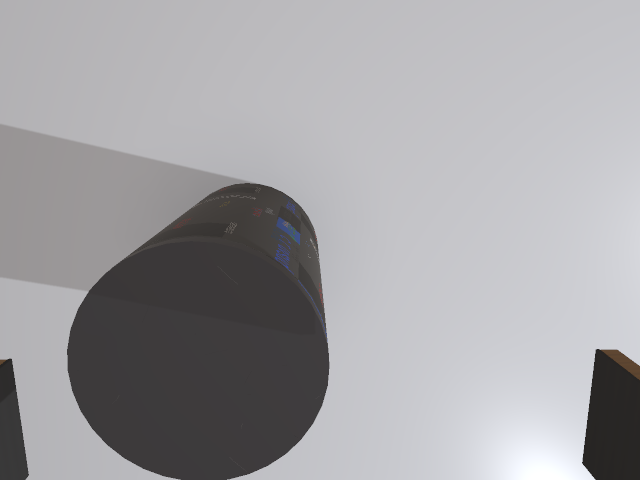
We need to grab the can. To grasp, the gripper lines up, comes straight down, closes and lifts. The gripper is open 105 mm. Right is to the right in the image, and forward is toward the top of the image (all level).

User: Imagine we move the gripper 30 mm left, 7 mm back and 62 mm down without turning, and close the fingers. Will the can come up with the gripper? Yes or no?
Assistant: Yes

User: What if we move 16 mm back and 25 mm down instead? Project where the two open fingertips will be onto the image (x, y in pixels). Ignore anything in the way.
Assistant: [85, 422] and [526, 414]
